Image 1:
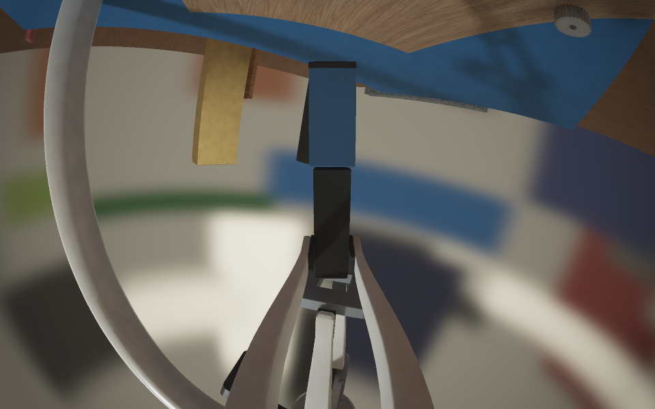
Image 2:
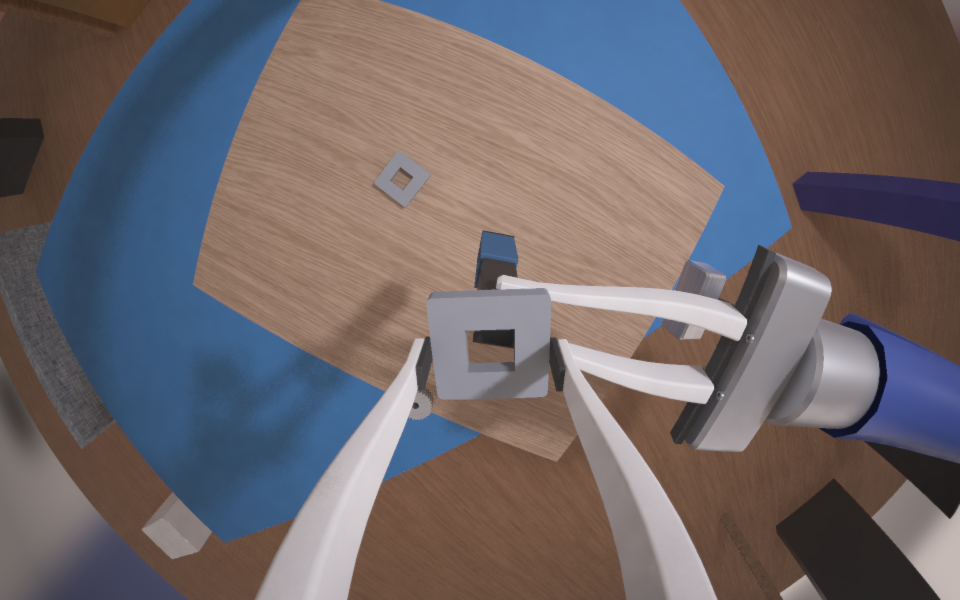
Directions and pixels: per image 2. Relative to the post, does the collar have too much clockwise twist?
No.
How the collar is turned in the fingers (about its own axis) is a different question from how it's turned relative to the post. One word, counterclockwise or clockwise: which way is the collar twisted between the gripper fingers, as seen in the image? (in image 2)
counterclockwise
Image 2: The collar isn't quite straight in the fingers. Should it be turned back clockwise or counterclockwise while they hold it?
It should be turned back clockwise, 2 degrees.
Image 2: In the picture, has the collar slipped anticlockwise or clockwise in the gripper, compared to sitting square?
anticlockwise
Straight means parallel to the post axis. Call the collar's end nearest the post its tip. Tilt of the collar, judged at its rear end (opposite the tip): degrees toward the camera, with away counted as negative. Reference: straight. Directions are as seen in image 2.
3°
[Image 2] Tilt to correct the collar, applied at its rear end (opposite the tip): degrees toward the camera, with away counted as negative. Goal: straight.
-3°
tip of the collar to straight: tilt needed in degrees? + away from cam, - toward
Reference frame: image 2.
-3°
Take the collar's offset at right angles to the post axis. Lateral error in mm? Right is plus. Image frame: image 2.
-3 mm
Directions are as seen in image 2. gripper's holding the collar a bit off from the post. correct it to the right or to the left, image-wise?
to the right
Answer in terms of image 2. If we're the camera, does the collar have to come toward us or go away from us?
toward us
